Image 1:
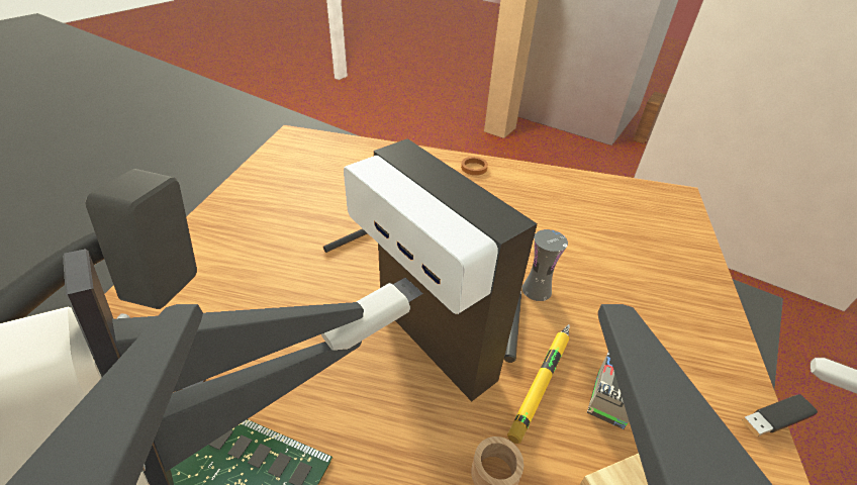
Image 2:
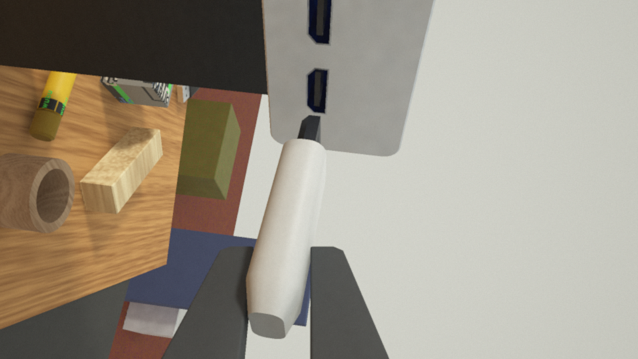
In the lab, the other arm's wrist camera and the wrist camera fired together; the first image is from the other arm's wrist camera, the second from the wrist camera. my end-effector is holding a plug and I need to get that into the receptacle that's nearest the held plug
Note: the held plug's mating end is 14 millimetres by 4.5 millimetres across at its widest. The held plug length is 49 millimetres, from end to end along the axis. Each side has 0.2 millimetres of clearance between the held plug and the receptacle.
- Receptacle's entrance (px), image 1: (431, 274)
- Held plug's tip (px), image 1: (414, 288)
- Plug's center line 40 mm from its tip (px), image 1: (343, 329)
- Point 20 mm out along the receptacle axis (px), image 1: (399, 292)
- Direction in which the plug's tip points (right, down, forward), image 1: [0.78, -0.41, 0.48]
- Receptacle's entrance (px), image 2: (316, 91)
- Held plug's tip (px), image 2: (311, 135)
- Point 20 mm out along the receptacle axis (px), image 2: (305, 149)
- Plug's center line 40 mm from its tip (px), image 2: (277, 283)
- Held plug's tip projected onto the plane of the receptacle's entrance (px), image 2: (318, 100)
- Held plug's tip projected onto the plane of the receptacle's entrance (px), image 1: (434, 277)

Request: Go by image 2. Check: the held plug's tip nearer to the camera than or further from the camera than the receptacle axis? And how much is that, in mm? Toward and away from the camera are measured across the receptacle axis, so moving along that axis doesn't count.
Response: Further, 2.7 mm

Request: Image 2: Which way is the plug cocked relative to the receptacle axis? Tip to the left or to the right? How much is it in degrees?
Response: Right, 2°

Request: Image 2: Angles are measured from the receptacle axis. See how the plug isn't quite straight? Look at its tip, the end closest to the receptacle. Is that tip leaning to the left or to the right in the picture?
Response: Right

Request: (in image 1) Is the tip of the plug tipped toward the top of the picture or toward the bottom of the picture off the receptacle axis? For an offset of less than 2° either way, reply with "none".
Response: none

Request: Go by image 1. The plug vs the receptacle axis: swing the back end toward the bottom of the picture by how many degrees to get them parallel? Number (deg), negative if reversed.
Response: -1
